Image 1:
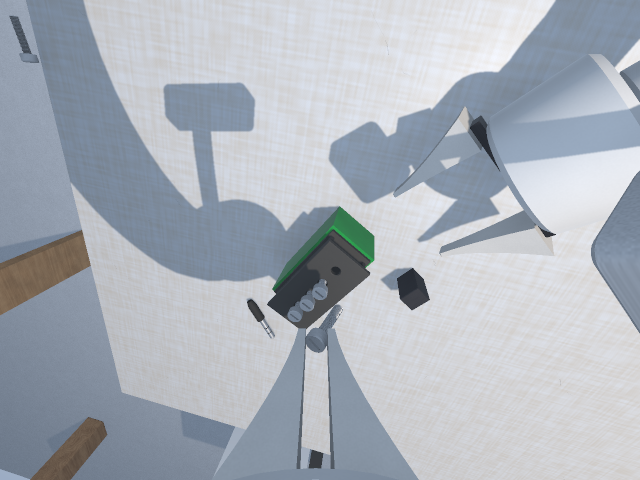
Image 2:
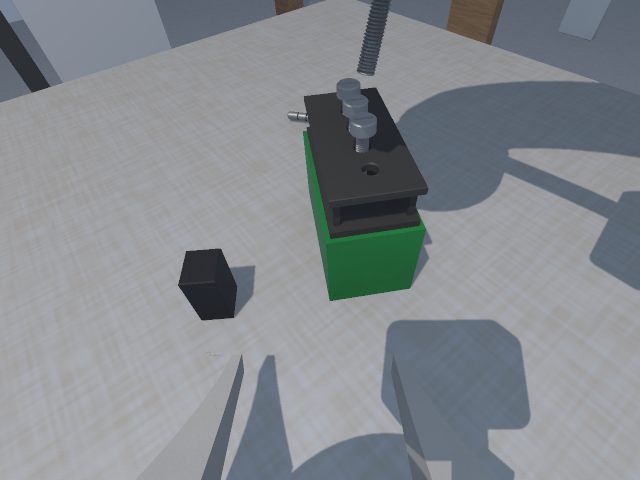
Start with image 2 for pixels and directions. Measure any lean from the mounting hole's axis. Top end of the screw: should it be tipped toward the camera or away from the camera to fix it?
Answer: toward

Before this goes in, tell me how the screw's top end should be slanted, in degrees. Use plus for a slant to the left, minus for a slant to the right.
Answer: +11°

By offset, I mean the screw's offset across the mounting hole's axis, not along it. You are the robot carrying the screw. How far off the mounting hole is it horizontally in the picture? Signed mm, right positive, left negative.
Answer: -3.8 mm

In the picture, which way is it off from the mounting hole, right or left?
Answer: left

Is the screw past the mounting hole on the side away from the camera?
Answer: No
